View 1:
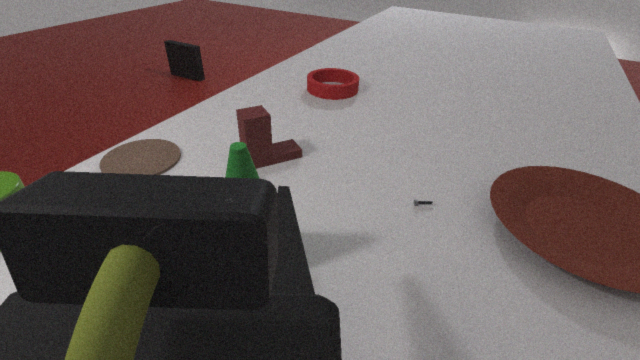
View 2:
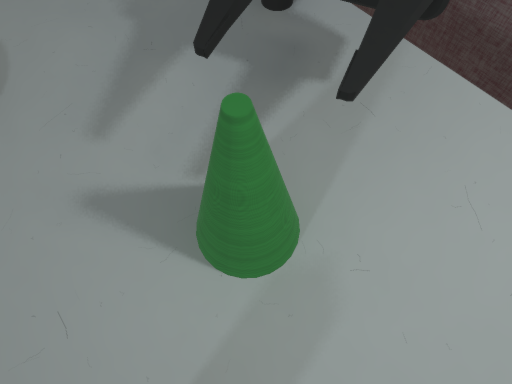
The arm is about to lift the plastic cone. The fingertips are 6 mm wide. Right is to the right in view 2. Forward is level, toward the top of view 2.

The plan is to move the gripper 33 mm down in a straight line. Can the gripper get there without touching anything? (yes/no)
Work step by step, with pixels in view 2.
Path of the gripper's tip: [268, 73] to [267, 121]
Height above the table: 106 mm to 73 mm
Nothing is in the way.
Answer: yes
